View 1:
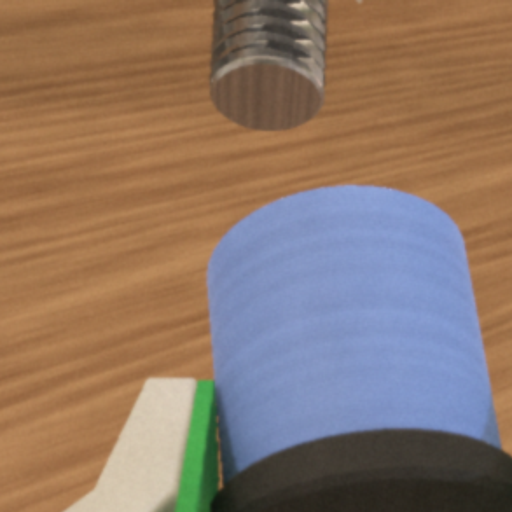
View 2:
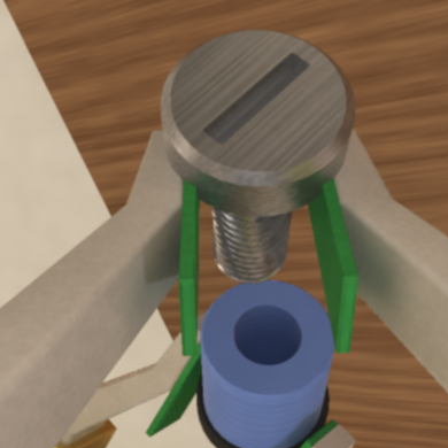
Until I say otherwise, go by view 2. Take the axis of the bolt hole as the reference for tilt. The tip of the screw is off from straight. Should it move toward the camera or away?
toward

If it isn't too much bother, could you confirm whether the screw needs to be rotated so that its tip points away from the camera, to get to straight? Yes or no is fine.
No

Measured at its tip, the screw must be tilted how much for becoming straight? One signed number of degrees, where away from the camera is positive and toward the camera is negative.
-10°

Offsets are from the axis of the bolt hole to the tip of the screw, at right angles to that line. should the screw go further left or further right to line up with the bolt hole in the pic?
further right

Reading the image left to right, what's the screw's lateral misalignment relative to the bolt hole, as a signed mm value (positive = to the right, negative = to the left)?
-3.9 mm

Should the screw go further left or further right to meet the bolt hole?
right

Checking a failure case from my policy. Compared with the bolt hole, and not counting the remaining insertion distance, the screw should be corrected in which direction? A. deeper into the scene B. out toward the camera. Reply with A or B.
B

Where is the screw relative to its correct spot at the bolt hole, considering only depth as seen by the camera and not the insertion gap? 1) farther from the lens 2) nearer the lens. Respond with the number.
1

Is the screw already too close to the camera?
No
